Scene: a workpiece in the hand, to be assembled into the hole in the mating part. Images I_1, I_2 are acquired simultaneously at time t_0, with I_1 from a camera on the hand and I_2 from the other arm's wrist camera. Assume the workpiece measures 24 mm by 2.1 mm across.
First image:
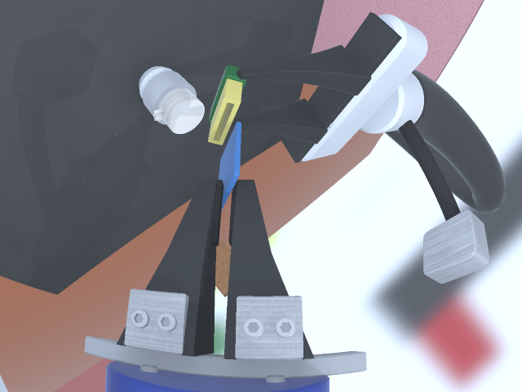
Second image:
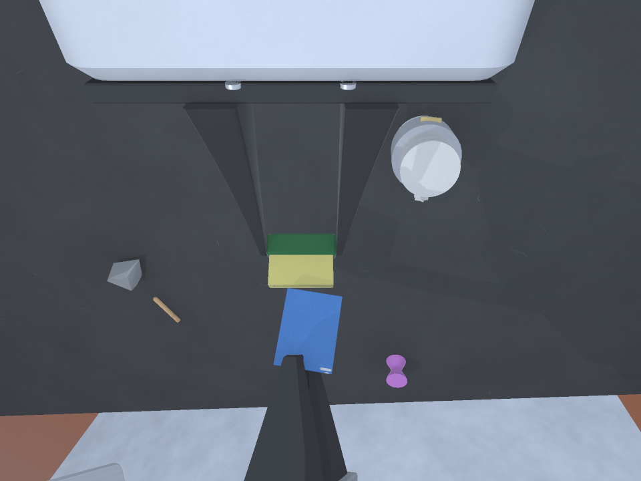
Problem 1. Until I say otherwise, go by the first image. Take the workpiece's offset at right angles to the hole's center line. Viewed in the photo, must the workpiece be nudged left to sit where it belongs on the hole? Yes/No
Yes
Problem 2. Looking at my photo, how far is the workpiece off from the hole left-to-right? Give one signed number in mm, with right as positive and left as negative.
+4.4 mm
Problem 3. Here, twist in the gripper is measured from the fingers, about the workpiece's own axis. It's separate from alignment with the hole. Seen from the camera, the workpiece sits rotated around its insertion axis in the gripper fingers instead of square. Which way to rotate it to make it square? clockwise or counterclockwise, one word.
counterclockwise
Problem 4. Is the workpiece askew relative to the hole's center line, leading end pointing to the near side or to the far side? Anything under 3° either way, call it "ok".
far side
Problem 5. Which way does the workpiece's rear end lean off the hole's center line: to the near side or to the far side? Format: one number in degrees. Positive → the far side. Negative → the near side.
-9
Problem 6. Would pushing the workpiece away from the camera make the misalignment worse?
Yes
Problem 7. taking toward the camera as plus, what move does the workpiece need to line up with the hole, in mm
+7.4 mm
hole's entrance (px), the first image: (222, 123)
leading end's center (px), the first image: (230, 141)
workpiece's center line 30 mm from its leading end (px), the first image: (226, 191)
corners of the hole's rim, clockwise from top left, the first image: (227, 102), (234, 104), (219, 141), (212, 140)
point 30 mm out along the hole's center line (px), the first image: (215, 178)
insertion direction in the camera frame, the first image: [0.01, -0.86, 0.51]
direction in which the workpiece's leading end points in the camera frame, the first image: [-0.03, -0.77, 0.64]
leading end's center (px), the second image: (314, 292)
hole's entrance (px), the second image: (301, 286)
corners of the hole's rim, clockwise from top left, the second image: (273, 285), (328, 285), (328, 286), (273, 286)
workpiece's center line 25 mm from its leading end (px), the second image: (305, 351)
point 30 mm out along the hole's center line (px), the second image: (299, 355)
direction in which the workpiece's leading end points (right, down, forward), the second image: [0.15, -0.94, 0.30]
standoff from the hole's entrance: 3.9 mm
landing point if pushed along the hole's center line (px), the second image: (314, 283)
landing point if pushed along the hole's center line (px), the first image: (231, 135)
